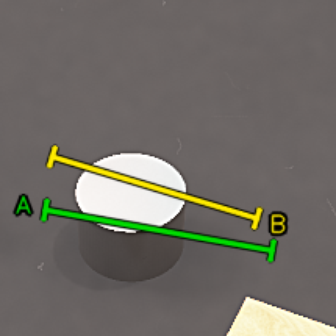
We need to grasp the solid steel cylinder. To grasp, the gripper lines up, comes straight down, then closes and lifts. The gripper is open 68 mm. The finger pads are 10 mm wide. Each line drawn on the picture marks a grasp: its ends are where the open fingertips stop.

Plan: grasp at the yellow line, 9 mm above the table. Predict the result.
It slips out as the fingers close.
